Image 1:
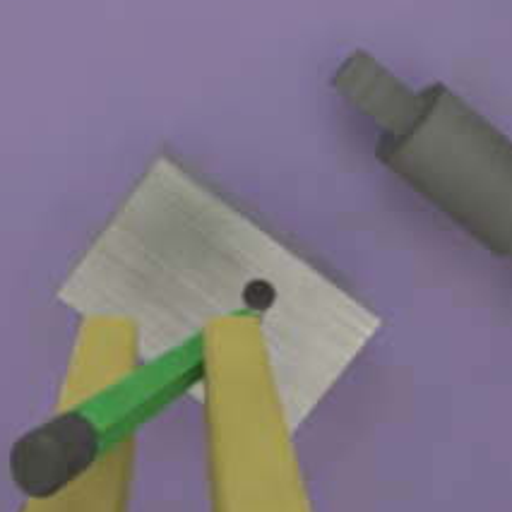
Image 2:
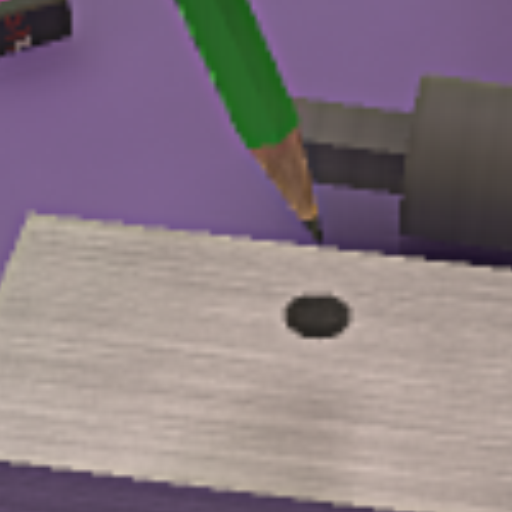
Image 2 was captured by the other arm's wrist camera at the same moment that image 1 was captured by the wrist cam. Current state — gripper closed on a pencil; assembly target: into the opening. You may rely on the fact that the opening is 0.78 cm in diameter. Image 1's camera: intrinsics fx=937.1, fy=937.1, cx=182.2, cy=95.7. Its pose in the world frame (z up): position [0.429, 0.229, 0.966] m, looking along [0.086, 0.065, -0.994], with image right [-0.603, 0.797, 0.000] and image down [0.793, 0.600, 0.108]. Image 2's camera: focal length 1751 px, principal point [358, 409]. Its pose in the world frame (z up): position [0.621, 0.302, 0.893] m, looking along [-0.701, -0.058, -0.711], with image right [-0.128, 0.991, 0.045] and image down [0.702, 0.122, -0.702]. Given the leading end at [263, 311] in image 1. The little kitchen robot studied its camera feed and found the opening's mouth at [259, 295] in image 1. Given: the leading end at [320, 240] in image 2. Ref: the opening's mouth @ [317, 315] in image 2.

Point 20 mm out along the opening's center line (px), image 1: [266, 325]
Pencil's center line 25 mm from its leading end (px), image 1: [232, 332]
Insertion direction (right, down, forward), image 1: [0.00, -0.11, 0.99]
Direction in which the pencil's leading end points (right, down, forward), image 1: [0.32, 0.06, 0.95]
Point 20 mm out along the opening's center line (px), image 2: [323, 177]
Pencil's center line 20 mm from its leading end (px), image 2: [256, 100]
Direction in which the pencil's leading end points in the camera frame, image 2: [0.31, 0.65, 0.69]
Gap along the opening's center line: 1.12 cm
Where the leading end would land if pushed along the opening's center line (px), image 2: [317, 315]
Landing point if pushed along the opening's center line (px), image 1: [258, 295]
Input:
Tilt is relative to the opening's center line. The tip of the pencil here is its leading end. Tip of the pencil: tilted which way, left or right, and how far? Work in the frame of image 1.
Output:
16° to the right
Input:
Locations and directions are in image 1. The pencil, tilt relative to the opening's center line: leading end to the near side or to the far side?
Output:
Far side
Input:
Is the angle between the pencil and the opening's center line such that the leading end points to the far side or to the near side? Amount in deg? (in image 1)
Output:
14° to the far side
